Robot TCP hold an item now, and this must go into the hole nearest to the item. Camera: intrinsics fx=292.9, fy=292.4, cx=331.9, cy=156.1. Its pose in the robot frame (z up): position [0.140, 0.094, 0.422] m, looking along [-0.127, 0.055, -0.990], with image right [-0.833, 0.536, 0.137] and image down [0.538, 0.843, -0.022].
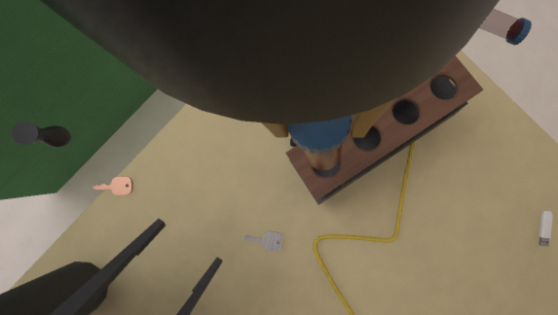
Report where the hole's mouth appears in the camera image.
(326,162)

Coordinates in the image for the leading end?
(323,153)

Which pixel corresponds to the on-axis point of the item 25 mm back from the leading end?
(322,145)

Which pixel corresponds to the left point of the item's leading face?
(307,153)

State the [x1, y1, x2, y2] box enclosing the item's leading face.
[307, 138, 339, 168]

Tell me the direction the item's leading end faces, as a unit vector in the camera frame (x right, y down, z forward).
[0.00, 0.22, 0.98]

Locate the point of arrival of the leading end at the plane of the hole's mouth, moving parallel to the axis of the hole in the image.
(324,165)

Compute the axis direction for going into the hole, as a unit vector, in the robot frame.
[0.00, 0.23, -0.97]

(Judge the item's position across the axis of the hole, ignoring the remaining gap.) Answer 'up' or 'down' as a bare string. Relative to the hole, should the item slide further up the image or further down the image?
up

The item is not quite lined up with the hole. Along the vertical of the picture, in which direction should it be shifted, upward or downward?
Upward

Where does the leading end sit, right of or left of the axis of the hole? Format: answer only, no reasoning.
left

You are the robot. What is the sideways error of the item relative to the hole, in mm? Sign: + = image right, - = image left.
-2 mm

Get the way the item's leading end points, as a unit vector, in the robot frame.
[-0.01, 0.24, -0.97]

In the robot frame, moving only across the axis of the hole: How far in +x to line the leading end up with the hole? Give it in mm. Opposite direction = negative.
-3

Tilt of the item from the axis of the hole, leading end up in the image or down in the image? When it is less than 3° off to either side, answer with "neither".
neither
